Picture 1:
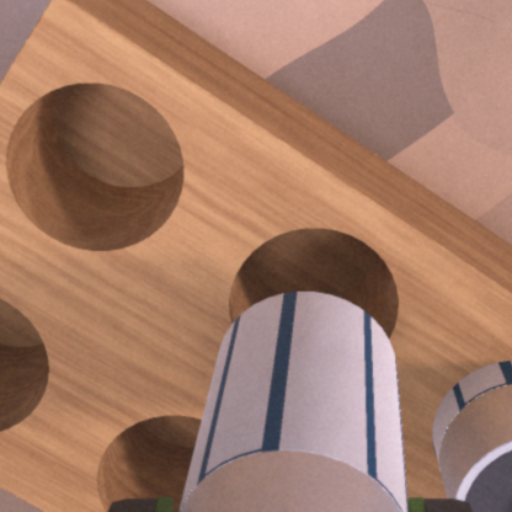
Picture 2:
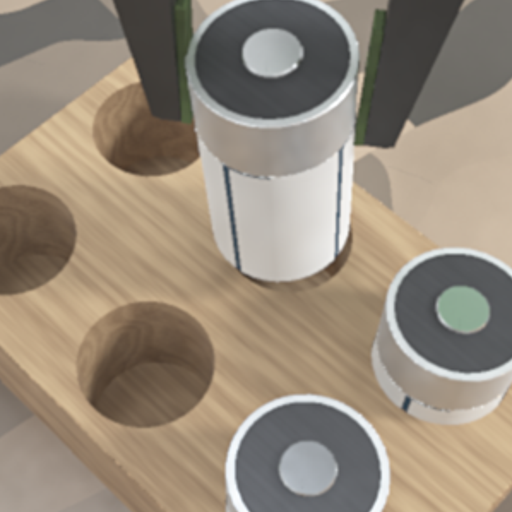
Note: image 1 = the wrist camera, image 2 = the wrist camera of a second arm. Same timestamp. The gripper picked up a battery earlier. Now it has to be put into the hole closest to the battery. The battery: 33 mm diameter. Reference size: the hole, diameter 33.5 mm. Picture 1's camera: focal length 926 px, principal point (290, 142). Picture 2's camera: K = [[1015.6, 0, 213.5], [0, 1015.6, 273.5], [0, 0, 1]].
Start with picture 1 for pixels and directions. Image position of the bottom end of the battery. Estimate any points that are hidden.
(306, 370)
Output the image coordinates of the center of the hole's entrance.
(313, 306)
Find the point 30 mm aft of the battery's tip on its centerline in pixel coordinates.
(297, 480)
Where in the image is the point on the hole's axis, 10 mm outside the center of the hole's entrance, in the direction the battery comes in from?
(315, 331)
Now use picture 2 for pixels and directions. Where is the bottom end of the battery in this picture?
(280, 221)
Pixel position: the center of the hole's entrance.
(287, 235)
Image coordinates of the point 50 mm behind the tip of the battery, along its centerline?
(273, 92)
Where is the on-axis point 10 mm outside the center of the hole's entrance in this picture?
(289, 213)
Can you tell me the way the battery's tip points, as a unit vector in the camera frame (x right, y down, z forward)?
[0.08, 0.47, 0.88]
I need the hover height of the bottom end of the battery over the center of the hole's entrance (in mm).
14 mm
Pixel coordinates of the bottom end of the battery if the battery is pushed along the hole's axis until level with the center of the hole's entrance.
(278, 252)
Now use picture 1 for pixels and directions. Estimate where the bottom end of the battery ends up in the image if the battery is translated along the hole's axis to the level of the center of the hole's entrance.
(305, 331)
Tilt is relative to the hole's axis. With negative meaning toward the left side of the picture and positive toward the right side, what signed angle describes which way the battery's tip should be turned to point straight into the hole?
-4°
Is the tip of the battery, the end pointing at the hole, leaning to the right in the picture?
Yes
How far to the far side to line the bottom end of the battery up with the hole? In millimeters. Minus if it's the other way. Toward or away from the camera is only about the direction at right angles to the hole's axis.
-5
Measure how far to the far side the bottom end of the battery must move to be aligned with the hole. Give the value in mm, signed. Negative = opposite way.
-5
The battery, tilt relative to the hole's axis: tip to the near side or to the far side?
near side
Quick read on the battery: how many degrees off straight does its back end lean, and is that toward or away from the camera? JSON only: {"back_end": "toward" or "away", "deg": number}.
{"back_end": "away", "deg": 2}
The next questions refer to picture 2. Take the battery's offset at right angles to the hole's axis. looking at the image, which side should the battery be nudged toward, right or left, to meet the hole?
right
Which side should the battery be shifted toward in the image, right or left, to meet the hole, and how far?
Right, 2 mm
